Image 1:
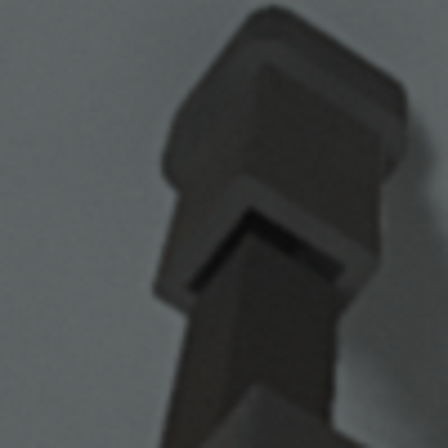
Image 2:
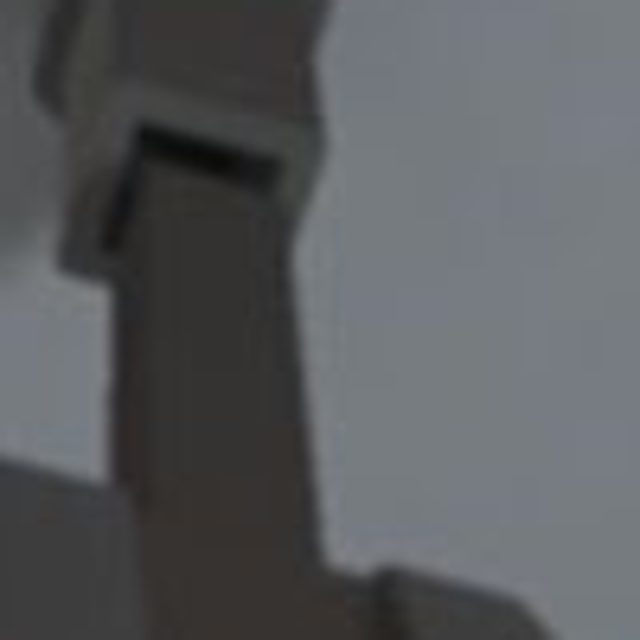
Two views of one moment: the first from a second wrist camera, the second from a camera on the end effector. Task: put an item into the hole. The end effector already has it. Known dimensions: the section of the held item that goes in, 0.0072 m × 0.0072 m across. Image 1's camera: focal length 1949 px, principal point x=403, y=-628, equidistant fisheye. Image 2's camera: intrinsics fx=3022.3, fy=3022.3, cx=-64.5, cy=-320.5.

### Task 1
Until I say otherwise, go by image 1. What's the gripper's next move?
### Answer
It's lined up and straight, so push it straight in.
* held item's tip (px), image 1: x=265, y=297
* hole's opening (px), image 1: x=265, y=278
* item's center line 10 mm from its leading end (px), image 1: x=255, y=368
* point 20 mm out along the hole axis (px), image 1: x=244, y=423
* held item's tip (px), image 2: x=197, y=239
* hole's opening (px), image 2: x=190, y=205
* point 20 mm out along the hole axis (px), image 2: x=197, y=410
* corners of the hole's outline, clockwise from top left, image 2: x=137, y=117, x=288, y=159, x=242, y=292, x=94, y=251
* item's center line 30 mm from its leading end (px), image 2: x=213, y=586
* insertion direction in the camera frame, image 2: [0.06, -0.30, 0.95]
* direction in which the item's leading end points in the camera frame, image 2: [0.06, -0.30, 0.95]
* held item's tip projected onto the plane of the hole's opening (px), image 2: x=196, y=207
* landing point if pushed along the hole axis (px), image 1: x=268, y=275
